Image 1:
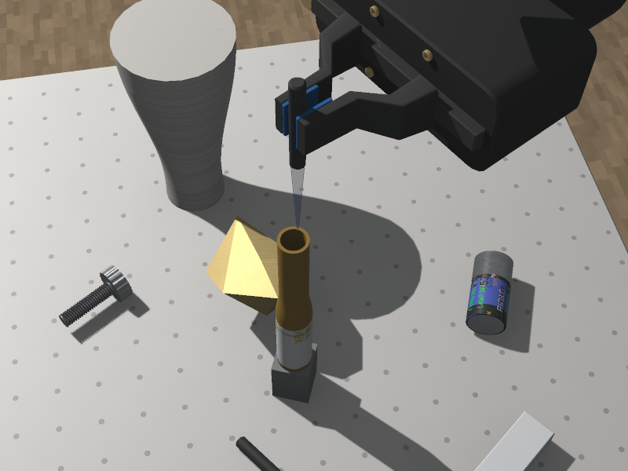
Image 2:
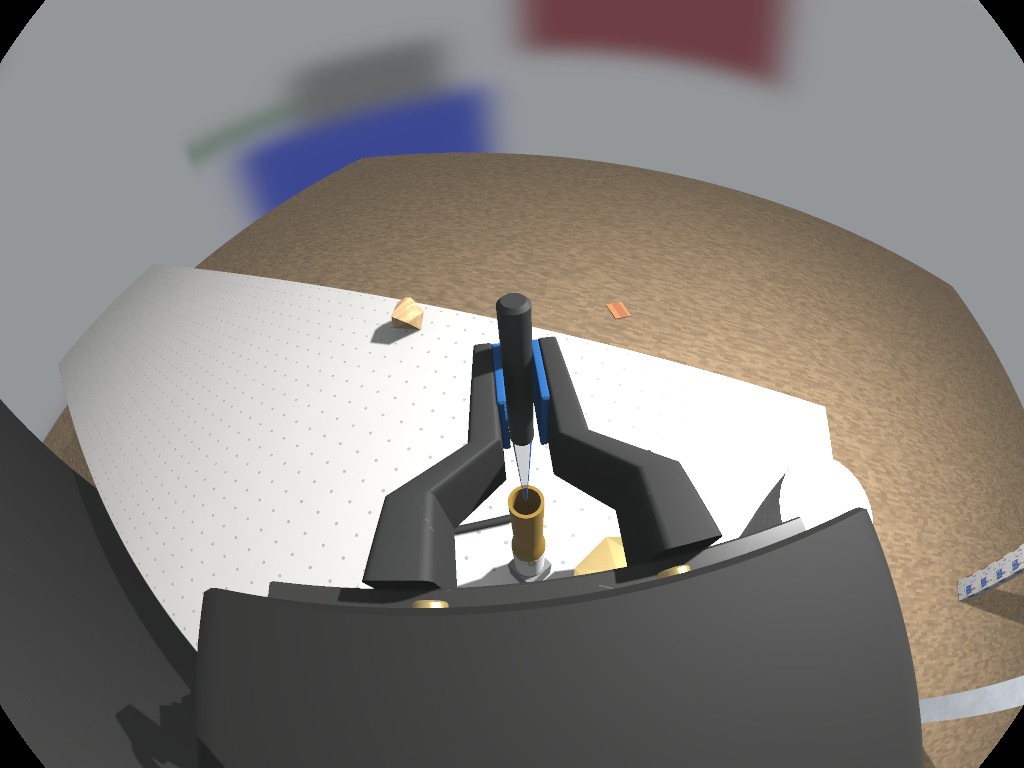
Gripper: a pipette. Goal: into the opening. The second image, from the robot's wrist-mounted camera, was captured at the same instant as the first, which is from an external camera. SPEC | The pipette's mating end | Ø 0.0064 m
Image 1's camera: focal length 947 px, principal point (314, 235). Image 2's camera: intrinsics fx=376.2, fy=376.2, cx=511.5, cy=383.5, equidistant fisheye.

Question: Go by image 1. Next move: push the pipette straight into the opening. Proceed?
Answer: Yes. It's lined up and straight, so guide it straight in.
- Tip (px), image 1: (297, 228)
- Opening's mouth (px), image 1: (293, 239)
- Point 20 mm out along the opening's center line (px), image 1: (293, 216)
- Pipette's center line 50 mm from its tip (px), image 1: (297, 163)
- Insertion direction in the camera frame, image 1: [-0.01, 0.57, 0.82]
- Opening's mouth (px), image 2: (526, 501)
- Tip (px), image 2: (525, 499)
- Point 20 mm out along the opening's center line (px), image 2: (525, 482)
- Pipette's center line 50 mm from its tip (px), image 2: (521, 436)
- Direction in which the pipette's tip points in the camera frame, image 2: [0.05, 0.65, 0.76]
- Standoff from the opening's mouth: 8 mm
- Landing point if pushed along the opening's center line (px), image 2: (526, 506)
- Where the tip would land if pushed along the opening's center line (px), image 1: (297, 237)
